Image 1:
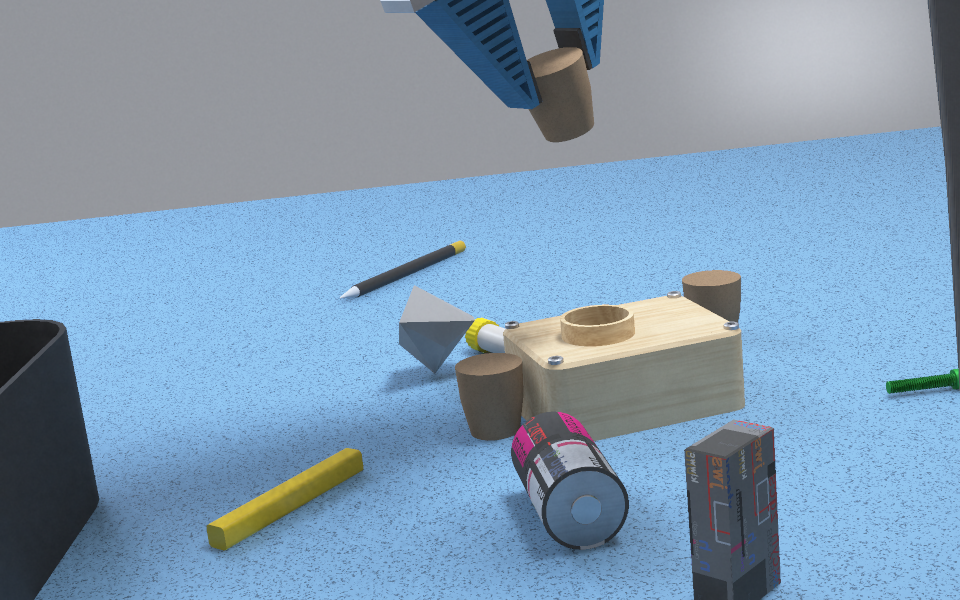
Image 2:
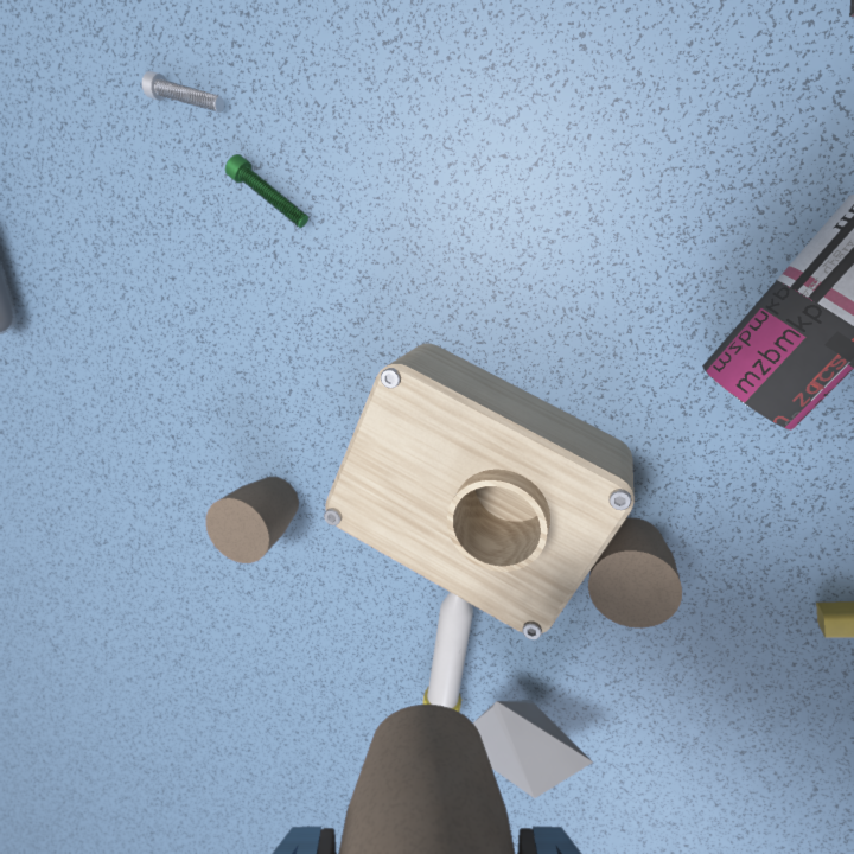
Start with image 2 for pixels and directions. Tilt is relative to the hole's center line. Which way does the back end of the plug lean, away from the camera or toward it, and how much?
Toward the camera, 6 degrees.
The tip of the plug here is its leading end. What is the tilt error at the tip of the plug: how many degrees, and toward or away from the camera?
6° away from the camera
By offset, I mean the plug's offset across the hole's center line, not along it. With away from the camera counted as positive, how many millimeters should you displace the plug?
-3.8 mm
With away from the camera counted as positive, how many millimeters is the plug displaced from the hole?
3.8 mm
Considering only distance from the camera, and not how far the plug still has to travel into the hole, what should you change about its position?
Move it closer to the camera
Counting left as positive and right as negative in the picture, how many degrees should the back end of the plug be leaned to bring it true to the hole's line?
16°
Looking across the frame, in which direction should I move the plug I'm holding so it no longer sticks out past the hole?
To the left.
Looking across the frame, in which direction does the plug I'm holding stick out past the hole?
To the right.
